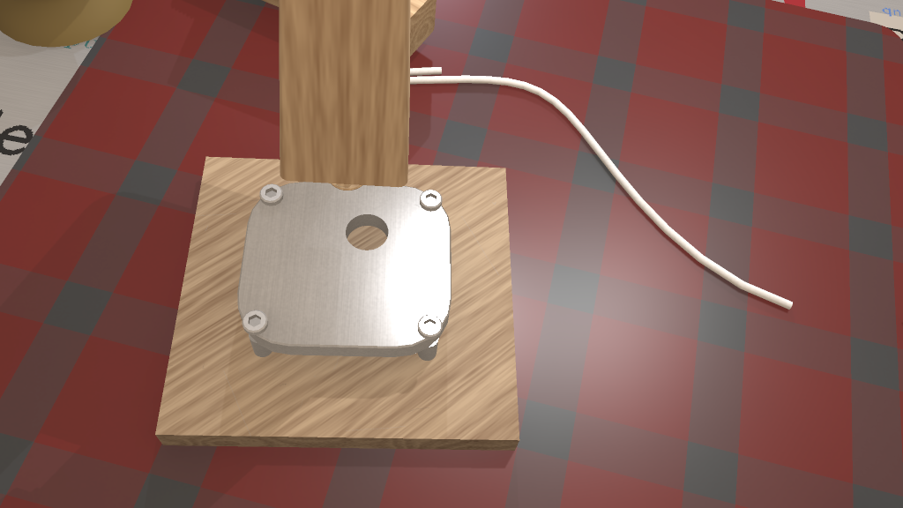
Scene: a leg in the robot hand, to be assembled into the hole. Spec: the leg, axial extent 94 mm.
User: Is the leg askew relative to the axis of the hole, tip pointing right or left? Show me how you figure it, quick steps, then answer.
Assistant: Tip at (347, 174)
50 mm back along its center line: (347, 9)
If it were straight, that would be at (337, 13)
The difference has a component of 10.5 px right
At about 5.48 px/mm, that's 10.5 / 5.48 = 1.9 mm
Its upper end leans asin(1.9 / 50) = 2° that way, so its tip points left
So: Left
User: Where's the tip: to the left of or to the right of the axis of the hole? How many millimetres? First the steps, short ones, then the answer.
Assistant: Tip at (347, 174), hole at (367, 232)
Gap along the axis ≈ 24.9 mm
Pushed straight in, it lands at (351, 230)
Its miss has a component of 15.9 px left
Scale that way ≈ 3.83 px/mm
Offset = 15.9 / 3.83 = 4.2 mm
So: 4.2 mm left
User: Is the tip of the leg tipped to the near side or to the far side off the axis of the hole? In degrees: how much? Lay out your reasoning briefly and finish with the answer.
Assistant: Tip at (347, 174)
50 mm back along its center line: (347, 9)
If it were straight, that would be at (337, 13)
The difference has a component of 3.9 px to the far side
At about 3.87 px/mm, that's 3.9 / 3.87 = 1.0 mm
Its upper end leans asin(1.0 / 50) = 1° that way, so its tip points to the near side
So: 1° to the near side
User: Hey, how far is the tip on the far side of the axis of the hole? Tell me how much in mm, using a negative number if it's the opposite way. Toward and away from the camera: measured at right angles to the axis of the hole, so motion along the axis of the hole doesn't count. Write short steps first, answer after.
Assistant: Tip at (347, 174), hole at (367, 232)
Gap along the axis ≈ 24.9 mm
Pushed straight in, it lands at (351, 230)
Its miss has a component of 1.8 px to the far side
Scale that way ≈ 3.23 px/mm
Offset = 1.8 / 3.23 = 0.6 mm
So: +0.6
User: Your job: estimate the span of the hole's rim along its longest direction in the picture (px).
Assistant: 43
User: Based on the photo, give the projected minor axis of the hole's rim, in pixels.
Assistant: 36
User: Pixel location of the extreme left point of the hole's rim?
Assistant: (345, 232)
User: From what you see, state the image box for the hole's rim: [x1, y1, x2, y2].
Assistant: [345, 214, 388, 250]
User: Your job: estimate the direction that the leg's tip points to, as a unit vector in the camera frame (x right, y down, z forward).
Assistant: [-0.11, 0.53, 0.84]
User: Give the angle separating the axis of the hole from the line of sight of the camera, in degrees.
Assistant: 32
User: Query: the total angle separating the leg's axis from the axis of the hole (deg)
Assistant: 2
